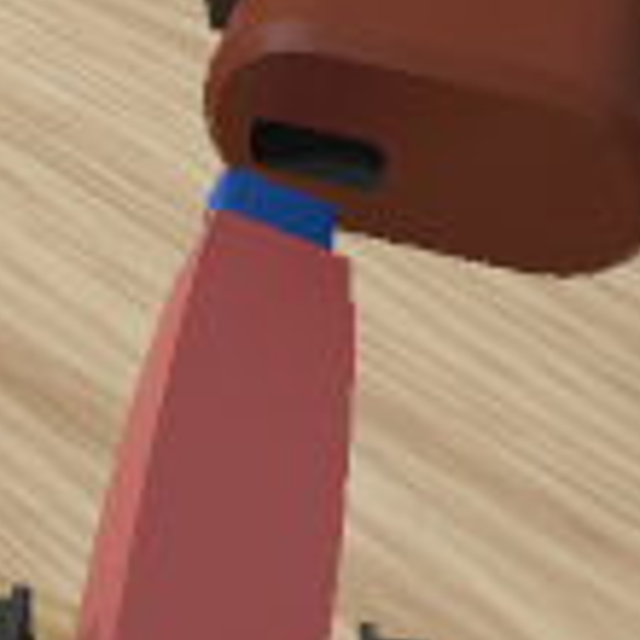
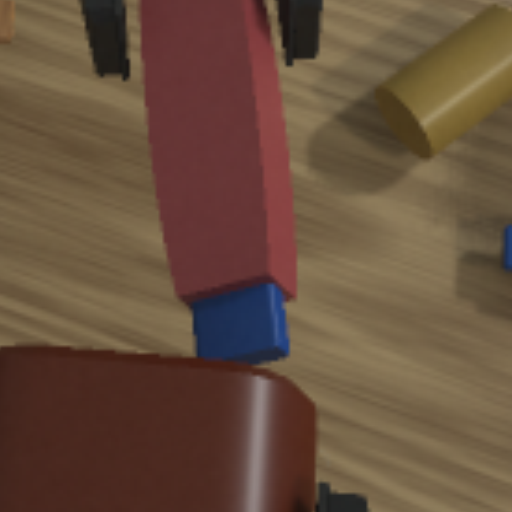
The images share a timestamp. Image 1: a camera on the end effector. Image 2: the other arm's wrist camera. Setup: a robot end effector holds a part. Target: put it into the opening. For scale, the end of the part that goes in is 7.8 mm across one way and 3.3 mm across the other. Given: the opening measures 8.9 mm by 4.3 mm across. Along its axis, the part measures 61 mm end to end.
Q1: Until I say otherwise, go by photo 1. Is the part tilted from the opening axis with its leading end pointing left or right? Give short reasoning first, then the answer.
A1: Leading end at (273, 202)
30 mm back along its center line: (201, 625)
If it were straight, that would be at (100, 611)
The difference has a component of 99.1 px right
At about 19.64 px/mm, that's 99.1 / 19.64 = 5.0 mm
Its rear end leans asin(5.0 / 30) = 10° that way, so its leading end points left
Answer: Left

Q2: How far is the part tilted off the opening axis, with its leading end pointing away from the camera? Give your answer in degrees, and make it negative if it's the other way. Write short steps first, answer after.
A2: If it were straight, the part would be seen about 48° from end-on
It's seen about 45° from end-on
Its rear end leans 48 - 45 = 3° closer to the camera, so its leading end points farther from the camera
Answer: 3

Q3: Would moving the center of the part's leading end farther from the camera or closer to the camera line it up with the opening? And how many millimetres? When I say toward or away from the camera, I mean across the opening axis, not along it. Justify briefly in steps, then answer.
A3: Photo 1: leading end at (273, 202), opening at (317, 155)
Photo 2: leading end at (243, 361), opening at (219, 398)
Let g be the gap along the axis, d the offset away from photo 1's camera, and s the offset to the right in photo 1
s ≈ -1.4 mm
In photo 1 it looks 3.7 mm out along the axis: 0.72 g + 0.69 d = 3.7
In photo 2 it looks 3.1 mm out along the axis: 0.94 g - 0.32 d - 0.1 s = 3.1
Solving: g = 3.7 mm, d = 1.5 mm
Answer: 1.5 mm closer

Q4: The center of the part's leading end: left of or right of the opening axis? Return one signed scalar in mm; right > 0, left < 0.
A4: -1.4

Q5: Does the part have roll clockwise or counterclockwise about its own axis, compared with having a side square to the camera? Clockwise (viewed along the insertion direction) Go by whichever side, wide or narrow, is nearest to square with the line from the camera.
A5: Clockwise

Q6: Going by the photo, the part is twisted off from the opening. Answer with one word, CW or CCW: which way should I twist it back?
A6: CCW

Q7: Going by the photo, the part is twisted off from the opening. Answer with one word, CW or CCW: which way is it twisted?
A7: CW

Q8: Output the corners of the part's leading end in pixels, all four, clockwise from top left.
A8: (225, 162), (341, 208), (320, 241), (205, 196)

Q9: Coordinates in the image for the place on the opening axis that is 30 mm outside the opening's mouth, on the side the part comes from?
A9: (156, 547)

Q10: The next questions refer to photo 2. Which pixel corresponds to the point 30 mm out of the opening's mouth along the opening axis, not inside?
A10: (244, 85)

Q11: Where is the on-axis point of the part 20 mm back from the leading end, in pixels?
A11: (220, 150)

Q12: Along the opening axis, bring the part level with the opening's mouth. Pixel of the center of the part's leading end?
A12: (240, 404)

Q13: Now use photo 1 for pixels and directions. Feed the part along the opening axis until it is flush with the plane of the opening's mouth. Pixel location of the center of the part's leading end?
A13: (290, 161)
